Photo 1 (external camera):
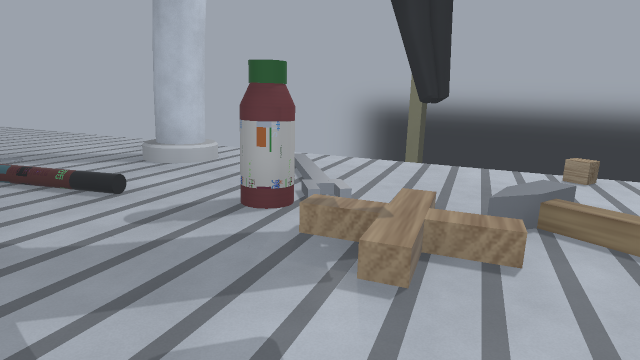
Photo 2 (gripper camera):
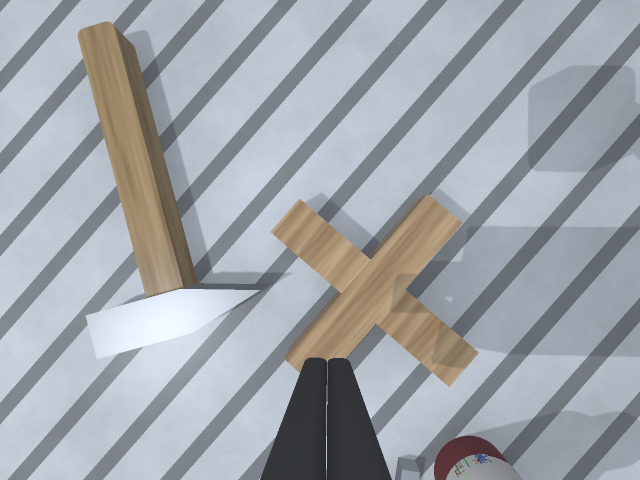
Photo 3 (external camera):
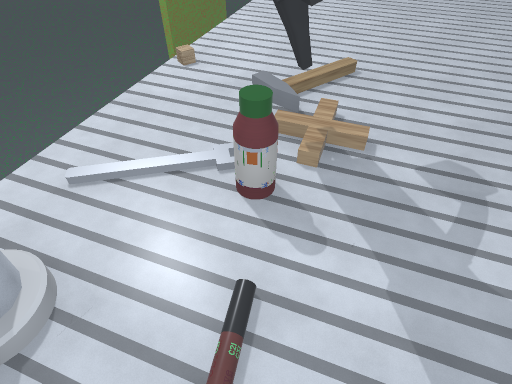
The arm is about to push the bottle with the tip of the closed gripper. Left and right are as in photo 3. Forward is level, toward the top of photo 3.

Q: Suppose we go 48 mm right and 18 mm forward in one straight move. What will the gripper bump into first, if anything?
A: Nothing
